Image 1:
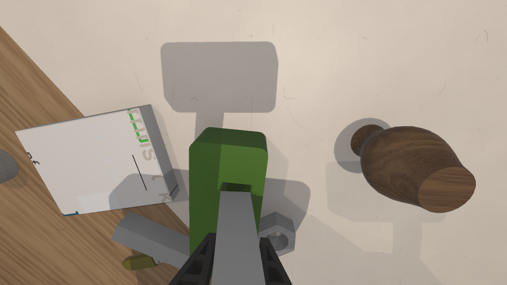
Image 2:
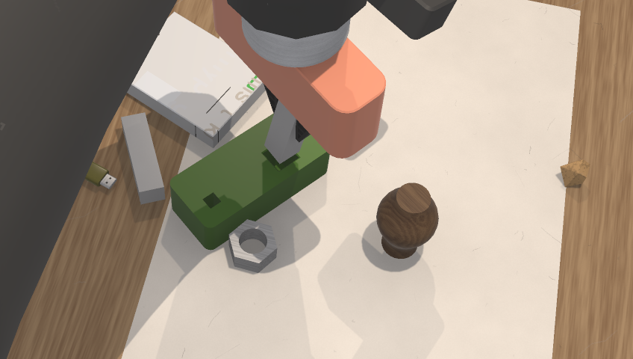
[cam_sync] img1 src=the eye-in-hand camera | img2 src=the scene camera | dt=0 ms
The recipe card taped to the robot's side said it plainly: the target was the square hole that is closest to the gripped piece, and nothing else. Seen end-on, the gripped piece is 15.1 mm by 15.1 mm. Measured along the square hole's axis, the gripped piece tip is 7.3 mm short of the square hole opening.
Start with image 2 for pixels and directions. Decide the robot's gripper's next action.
Swing the gripped piece's tail end 7° left and 3° away from the camera, pivoting on its leading end. Then push it straight in.
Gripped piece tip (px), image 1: (234, 204)
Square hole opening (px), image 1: (235, 196)
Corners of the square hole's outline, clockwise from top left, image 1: (222, 182), (251, 185), (248, 209), (221, 206)
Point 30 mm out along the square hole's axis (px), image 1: (228, 239)
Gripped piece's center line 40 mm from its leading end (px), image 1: (236, 276)
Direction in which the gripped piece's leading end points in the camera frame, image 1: [-0.08, -0.29, 0.96]
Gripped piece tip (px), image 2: (281, 148)
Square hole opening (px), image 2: (280, 155)
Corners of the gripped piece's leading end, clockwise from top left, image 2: (264, 145), (283, 132), (299, 151), (279, 164)
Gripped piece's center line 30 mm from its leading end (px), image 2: (290, 123)
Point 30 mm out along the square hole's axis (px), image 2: (283, 127)
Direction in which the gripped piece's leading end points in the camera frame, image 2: [-0.19, 0.45, 0.87]
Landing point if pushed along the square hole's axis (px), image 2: (281, 154)
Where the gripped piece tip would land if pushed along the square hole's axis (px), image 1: (236, 196)

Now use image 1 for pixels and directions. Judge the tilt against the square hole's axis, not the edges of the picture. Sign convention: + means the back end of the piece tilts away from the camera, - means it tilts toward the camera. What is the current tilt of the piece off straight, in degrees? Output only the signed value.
-4

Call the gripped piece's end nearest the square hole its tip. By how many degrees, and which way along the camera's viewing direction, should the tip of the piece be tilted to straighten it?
4° toward the camera
